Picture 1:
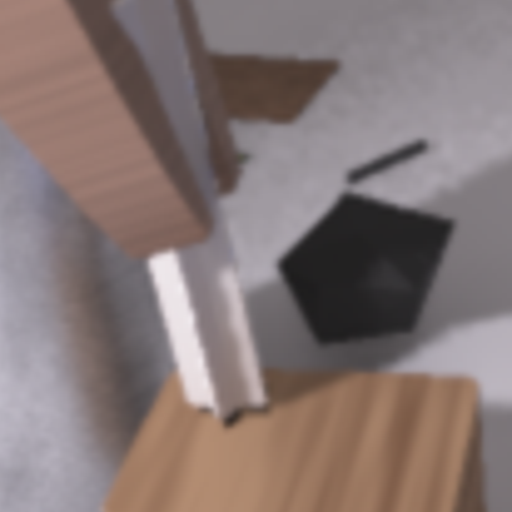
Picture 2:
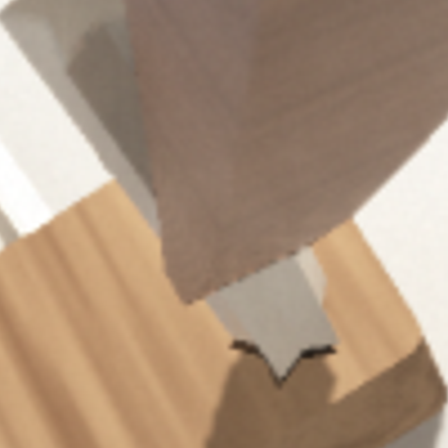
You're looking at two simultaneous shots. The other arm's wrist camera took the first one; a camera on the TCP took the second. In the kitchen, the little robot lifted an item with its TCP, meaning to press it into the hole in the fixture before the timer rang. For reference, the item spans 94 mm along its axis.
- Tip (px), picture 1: (230, 396)
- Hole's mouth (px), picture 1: (238, 404)
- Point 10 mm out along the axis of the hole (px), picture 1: (231, 364)
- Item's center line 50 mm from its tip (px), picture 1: (179, 196)
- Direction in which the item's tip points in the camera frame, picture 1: [0.10, 0.81, 0.58]
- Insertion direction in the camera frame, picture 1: [0.05, 0.86, 0.50]
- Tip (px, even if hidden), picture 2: (289, 324)
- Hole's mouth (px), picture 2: (284, 332)
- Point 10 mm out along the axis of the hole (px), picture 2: (270, 316)
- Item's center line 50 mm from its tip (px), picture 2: (203, 184)
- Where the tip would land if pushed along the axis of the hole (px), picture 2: (291, 327)
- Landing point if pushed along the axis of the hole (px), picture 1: (232, 404)

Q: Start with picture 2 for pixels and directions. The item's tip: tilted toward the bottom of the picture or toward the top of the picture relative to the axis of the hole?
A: Down

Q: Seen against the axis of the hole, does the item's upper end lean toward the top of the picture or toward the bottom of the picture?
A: Up

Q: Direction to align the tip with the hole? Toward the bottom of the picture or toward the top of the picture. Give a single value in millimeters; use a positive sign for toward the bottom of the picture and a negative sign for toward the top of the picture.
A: 0.6

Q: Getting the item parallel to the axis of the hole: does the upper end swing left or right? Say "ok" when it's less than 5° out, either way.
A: ok

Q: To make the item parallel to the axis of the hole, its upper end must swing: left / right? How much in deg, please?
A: Right, 0.5°

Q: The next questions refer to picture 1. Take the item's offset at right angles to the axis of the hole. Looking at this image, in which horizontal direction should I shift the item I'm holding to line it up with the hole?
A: To the right.

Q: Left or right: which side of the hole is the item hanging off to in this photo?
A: left

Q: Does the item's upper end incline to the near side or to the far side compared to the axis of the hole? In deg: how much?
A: Near side, 4.3°

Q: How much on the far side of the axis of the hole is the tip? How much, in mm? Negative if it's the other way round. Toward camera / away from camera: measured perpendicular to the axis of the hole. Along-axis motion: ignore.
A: 0.4

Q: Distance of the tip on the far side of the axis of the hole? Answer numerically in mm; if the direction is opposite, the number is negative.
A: 0.4
